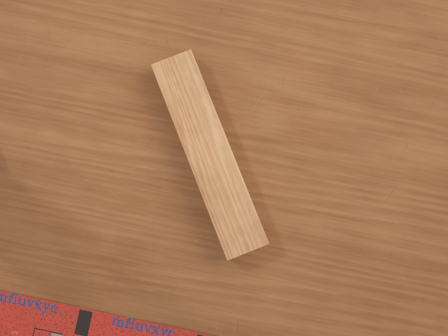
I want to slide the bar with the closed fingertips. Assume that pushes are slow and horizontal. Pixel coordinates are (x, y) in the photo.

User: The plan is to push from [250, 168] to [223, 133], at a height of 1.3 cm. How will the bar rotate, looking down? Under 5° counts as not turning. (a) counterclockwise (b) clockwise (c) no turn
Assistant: c
